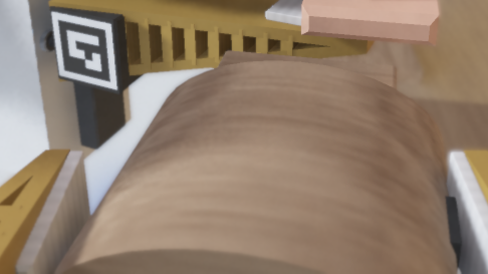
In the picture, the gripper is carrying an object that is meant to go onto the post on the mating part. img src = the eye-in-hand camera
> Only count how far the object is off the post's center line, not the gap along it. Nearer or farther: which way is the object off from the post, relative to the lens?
Farther

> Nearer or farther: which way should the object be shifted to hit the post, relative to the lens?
Nearer

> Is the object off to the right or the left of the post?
It's off to the left.

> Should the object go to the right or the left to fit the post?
It should go to the right.

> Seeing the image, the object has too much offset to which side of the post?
The left
